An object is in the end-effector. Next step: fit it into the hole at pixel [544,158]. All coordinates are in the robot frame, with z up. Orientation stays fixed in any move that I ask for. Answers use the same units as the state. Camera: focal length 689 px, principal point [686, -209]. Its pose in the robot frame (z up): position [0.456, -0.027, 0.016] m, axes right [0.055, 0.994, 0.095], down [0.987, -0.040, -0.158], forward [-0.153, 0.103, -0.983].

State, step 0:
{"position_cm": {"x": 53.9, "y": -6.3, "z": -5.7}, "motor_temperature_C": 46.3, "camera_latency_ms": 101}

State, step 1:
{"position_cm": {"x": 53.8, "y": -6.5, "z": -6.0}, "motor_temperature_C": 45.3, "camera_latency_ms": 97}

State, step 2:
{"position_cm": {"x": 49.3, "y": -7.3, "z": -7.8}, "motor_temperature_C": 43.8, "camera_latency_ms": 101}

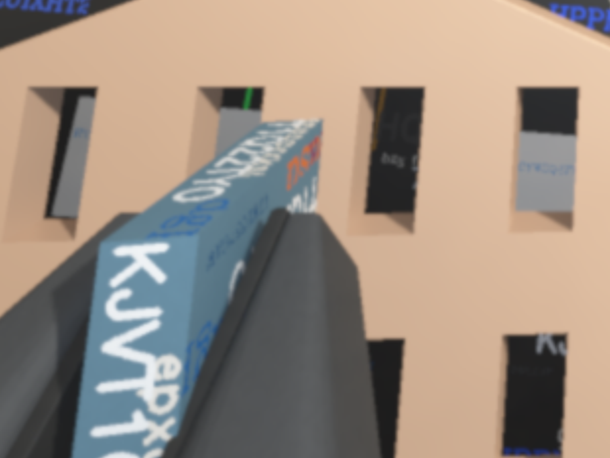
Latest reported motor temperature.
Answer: 43.8 C
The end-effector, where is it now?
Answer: {"x": 49.3, "y": -7.3, "z": -7.8}
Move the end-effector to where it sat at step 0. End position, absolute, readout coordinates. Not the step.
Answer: {"x": 53.9, "y": -6.3, "z": -5.7}
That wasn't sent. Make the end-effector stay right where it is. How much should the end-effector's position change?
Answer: {"x": 0.0, "y": 0.0, "z": 0.0}
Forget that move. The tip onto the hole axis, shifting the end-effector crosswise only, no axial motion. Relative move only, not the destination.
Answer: {"x": 0.2, "y": 3.5, "z": 0.0}
